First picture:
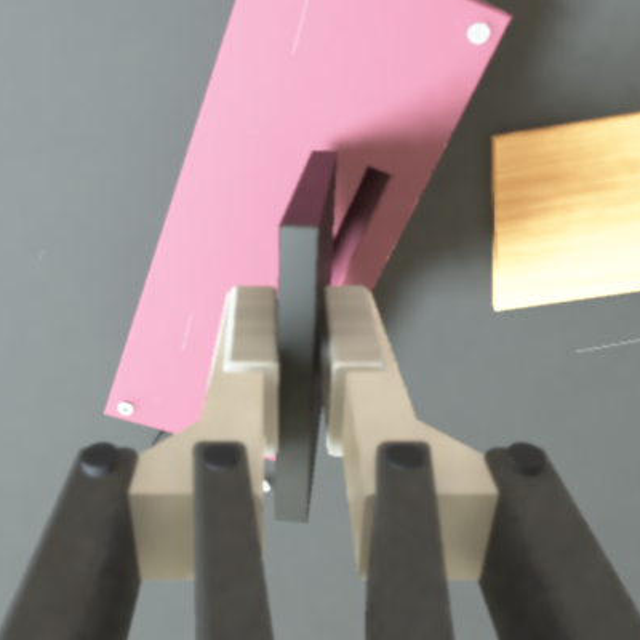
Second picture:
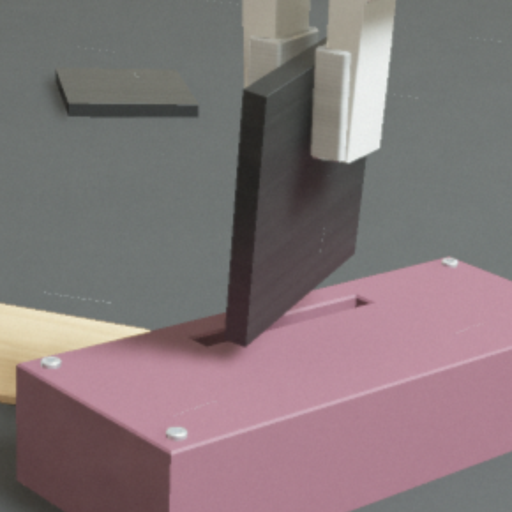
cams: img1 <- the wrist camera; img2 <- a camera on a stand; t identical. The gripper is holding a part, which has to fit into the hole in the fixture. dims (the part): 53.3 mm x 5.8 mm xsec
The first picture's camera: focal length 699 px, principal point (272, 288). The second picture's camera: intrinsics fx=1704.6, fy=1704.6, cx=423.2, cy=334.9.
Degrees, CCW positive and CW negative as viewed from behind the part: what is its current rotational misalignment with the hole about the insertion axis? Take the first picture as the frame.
20°
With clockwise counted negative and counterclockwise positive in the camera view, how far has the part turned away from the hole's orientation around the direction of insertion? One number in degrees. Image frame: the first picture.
+20°
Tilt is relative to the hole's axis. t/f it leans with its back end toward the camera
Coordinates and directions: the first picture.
true
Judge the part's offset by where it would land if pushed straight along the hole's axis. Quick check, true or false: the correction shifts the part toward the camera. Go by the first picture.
False
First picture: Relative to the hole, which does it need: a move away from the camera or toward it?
away
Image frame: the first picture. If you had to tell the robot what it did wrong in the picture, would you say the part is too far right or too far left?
I'd say it's too far left.
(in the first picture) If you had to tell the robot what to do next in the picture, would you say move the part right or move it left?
I'd say move it right.
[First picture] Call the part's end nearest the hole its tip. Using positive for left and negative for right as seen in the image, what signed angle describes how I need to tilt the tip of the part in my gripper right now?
6°
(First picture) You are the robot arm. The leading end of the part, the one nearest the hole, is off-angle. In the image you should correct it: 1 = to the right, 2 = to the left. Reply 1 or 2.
2
